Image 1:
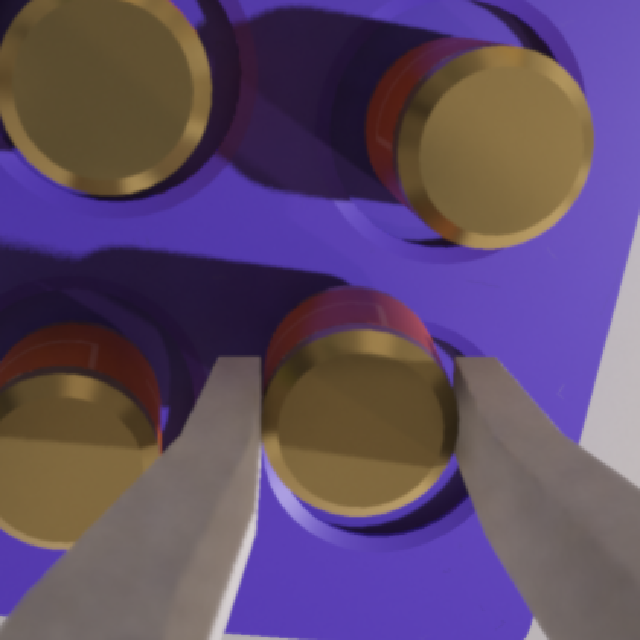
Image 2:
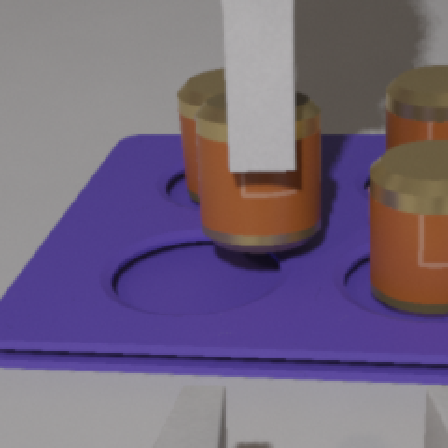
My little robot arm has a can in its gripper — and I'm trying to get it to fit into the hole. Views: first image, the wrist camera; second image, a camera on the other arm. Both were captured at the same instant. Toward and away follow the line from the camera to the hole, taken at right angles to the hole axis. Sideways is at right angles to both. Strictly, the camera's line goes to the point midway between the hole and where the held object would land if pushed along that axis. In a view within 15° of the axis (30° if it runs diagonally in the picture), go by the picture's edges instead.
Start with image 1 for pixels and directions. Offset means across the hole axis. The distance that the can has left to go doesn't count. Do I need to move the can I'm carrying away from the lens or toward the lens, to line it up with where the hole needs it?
I need to move it away from the lens.
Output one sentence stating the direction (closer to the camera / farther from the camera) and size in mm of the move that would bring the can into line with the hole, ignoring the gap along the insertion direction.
Move it 14 mm farther from the camera.
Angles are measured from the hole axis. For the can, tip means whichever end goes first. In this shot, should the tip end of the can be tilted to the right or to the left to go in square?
It should be tilted to the left.
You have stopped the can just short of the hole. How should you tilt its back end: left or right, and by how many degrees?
Right, 5°
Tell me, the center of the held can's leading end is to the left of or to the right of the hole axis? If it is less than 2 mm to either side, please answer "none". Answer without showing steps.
none
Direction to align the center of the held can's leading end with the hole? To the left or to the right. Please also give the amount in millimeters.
0 mm
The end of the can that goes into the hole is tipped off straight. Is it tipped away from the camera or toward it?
away
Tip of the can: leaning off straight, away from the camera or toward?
Away
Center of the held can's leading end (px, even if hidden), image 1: (349, 364)
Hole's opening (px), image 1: (388, 439)
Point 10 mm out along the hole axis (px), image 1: (403, 468)
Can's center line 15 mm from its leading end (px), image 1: (355, 401)
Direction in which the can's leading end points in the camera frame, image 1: [0.00, -0.29, 0.96]
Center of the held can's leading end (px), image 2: (261, 236)
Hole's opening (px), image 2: (195, 269)
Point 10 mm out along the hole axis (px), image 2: (190, 219)
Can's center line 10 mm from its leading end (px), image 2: (260, 184)
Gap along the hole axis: 3 mm
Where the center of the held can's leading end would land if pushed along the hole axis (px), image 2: (262, 250)
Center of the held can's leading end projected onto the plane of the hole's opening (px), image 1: (346, 357)
